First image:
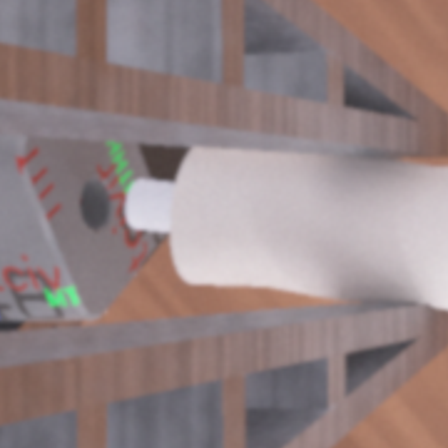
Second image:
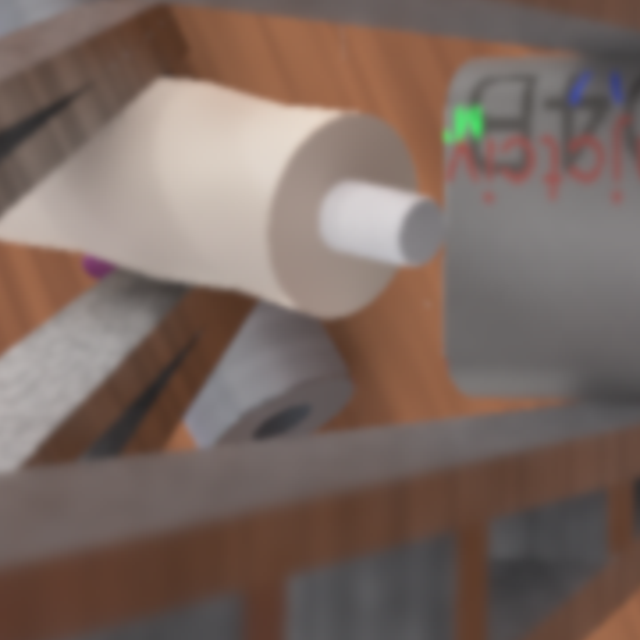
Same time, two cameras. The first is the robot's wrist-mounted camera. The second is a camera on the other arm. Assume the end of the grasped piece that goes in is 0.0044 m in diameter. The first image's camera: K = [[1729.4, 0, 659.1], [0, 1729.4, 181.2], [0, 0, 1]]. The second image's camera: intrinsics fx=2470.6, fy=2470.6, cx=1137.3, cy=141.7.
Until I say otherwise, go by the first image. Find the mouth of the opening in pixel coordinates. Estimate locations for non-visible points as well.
(97, 204)

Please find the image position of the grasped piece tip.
(136, 203)

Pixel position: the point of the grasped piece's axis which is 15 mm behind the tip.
(296, 220)

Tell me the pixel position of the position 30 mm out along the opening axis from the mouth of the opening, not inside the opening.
(398, 199)

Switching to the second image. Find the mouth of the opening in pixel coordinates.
(515, 214)

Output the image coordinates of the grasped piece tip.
(422, 232)

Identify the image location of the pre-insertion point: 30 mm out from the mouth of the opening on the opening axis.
(136, 214)

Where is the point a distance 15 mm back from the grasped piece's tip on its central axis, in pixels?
(240, 192)

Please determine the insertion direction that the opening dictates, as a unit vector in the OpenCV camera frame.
[0.93, -0.01, -0.38]

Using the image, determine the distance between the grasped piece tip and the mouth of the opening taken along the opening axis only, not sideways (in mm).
5.5

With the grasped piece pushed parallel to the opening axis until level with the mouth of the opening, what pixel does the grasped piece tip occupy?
(497, 232)

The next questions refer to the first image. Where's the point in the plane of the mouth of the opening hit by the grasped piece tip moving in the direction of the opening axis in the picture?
(83, 204)

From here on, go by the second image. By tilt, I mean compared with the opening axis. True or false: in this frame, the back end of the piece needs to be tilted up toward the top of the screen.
False

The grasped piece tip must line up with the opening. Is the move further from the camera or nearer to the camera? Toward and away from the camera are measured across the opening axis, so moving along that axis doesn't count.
Further

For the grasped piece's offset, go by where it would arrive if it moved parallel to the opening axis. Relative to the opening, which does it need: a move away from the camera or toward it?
away

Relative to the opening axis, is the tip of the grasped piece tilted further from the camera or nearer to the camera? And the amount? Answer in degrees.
2.9° nearer

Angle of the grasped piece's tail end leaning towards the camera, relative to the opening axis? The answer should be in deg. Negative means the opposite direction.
-2.9

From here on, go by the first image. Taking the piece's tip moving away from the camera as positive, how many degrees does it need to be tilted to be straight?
7.6°

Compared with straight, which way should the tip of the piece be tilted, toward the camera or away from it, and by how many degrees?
Away from the camera, 7.6°
